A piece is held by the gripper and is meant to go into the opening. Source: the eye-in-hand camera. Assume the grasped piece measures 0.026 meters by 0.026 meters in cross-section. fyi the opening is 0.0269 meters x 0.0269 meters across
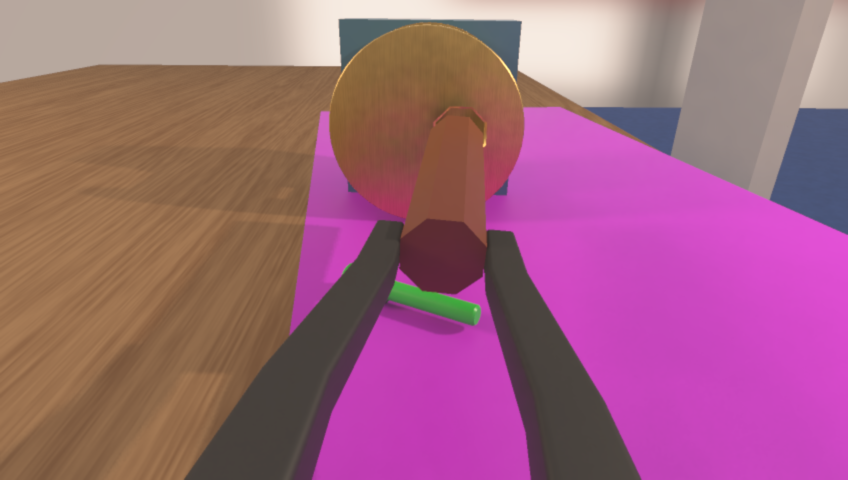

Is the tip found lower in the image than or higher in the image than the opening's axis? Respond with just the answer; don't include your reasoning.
Higher

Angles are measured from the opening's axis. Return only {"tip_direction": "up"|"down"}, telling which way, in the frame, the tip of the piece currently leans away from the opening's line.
{"tip_direction": "up"}

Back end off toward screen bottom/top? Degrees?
Toward screen bottom, 4.1°

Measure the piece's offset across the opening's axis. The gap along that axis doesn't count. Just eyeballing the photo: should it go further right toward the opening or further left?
It should go further right.

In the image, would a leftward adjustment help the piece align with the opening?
No

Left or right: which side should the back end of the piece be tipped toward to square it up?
Right

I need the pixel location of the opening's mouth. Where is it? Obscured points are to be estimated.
[459, 133]

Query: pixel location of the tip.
[455, 141]

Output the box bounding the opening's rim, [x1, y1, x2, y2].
[435, 108, 485, 158]

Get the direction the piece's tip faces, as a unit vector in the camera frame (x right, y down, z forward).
[0.09, -0.48, 0.87]

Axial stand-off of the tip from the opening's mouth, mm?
Hard to tell when looking along the axis: roughly 18 to 46 mm. A look from the side would settle it.

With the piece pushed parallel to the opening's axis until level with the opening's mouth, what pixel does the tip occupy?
[454, 131]

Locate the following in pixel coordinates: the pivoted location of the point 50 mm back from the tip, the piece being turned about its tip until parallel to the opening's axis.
[458, 171]
